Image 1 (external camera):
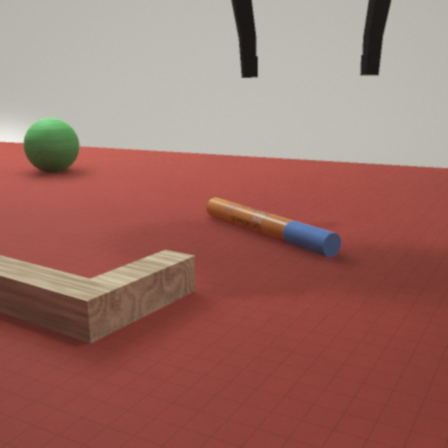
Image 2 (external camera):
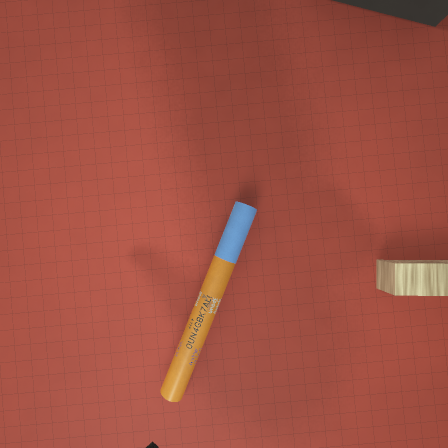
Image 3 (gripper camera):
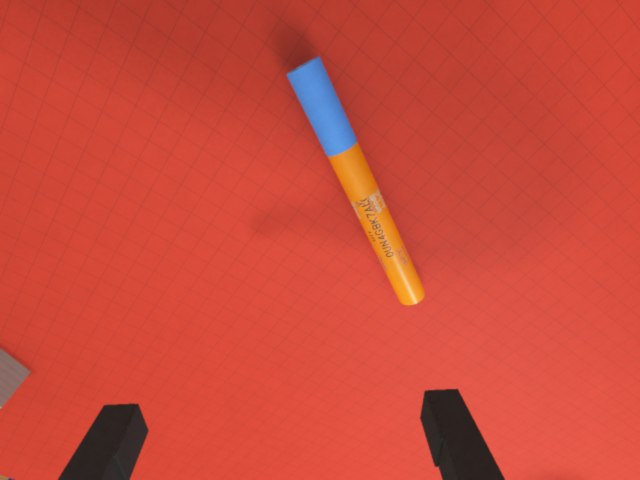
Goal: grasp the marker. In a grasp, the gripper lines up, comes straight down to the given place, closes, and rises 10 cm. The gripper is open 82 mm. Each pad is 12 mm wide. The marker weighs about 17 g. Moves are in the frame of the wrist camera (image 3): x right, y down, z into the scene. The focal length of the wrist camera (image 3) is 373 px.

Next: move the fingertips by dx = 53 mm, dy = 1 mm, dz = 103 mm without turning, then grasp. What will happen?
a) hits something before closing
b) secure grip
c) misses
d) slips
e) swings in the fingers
c

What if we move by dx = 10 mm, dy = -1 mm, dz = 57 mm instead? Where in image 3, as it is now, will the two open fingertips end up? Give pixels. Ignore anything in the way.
(227, 354) and (409, 346)
